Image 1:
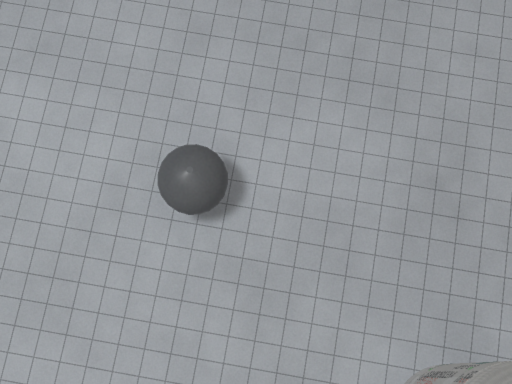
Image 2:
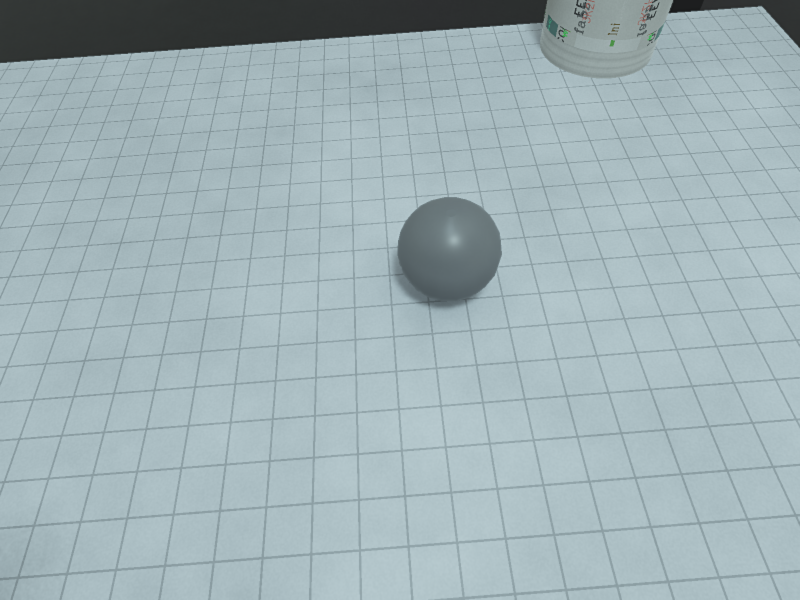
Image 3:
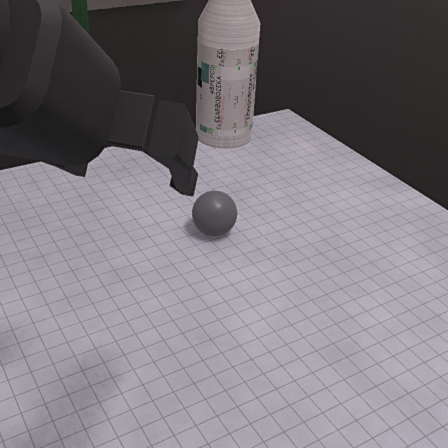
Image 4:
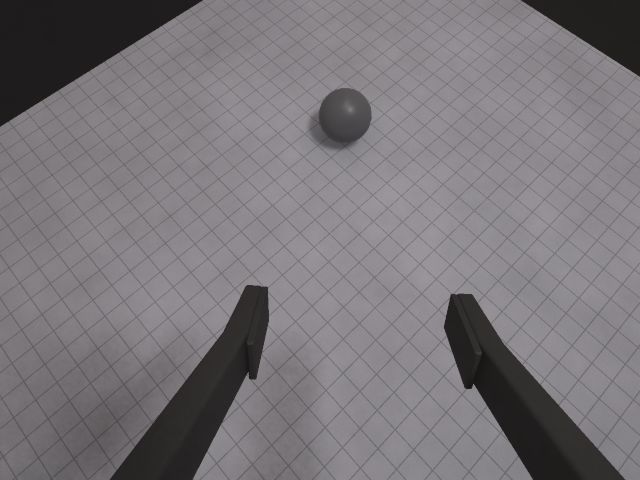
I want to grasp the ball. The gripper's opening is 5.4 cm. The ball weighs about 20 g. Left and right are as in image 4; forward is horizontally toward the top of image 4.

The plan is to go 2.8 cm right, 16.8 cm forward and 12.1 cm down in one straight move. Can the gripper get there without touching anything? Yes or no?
No
